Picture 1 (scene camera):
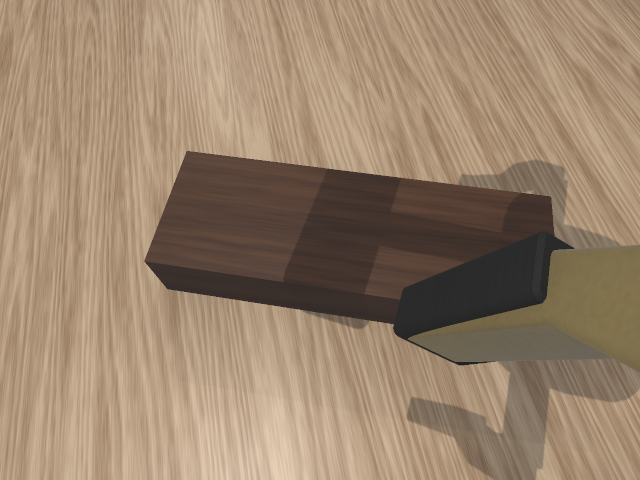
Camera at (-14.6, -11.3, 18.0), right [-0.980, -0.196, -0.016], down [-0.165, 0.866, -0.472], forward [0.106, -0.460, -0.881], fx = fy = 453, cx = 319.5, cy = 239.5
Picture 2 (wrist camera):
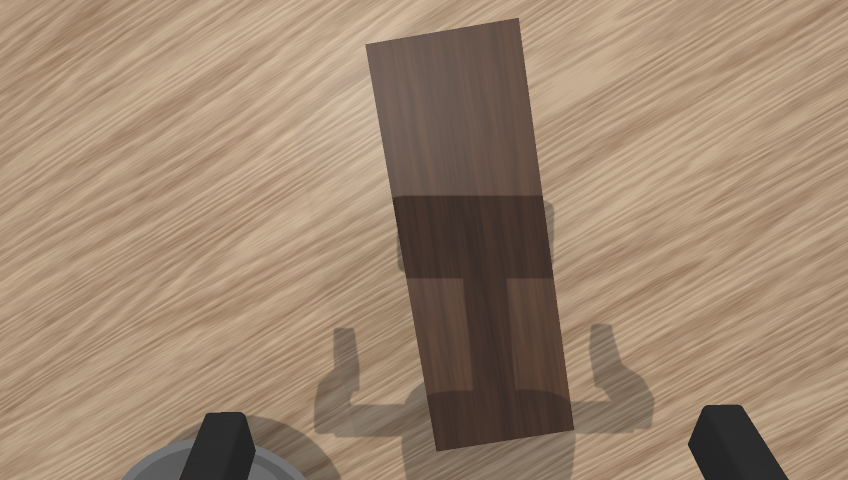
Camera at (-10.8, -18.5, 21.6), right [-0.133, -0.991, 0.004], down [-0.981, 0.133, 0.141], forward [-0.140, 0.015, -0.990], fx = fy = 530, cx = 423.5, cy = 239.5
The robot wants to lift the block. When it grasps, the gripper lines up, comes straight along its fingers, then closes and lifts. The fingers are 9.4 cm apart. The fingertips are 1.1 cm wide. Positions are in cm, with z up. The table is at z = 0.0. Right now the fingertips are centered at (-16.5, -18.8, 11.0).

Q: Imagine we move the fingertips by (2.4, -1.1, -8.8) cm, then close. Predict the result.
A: It's held firmly, and lifts cleanly.

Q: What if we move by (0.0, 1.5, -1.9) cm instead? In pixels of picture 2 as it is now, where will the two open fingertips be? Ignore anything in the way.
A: (216, 401) and (595, 395)

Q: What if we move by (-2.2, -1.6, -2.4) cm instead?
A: (356, 454) and (713, 449)

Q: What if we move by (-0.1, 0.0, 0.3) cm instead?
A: (247, 442) and (701, 435)

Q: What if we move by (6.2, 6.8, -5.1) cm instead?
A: (40, 178) and (360, 174)
